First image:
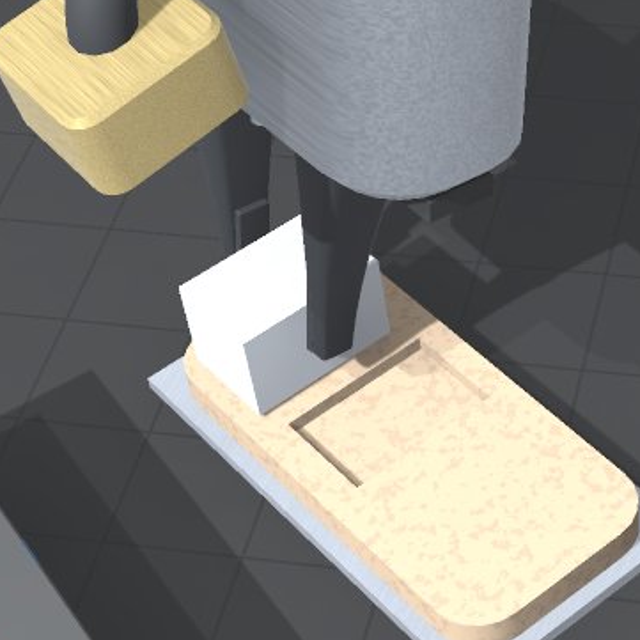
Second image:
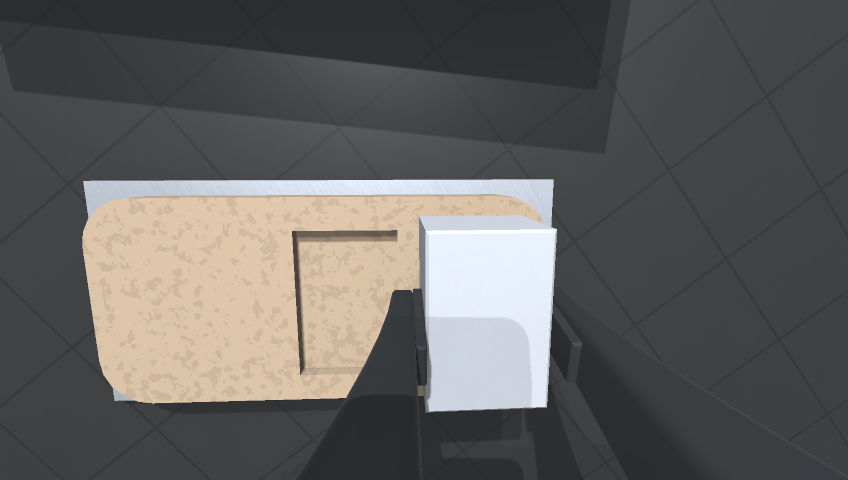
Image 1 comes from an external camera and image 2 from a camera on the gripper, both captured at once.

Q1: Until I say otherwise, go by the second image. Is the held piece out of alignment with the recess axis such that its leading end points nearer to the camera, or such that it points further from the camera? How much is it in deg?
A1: 0°
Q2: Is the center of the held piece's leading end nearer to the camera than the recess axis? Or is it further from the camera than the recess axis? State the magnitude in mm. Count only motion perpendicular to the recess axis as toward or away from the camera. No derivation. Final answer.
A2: 3.6 mm nearer
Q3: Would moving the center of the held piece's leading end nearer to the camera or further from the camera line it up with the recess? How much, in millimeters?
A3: 3.6 mm further
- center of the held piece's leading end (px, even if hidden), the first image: (294, 346)
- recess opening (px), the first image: (389, 410)
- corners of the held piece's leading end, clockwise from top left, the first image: (201, 360), (326, 282), (387, 333), (261, 414)
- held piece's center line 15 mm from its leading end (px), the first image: (285, 304)
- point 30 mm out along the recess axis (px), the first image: (374, 324)
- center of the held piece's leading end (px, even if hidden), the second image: (468, 288)
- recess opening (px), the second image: (347, 304)
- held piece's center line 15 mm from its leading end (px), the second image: (479, 307)
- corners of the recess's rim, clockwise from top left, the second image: (291, 231), (397, 230), (399, 372), (300, 375)
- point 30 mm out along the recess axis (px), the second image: (326, 354)
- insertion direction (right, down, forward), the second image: [-0.05, -0.17, 0.98]
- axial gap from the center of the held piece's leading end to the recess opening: 0.5 mm
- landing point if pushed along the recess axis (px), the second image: (468, 287)
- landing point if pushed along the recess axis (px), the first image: (294, 348)
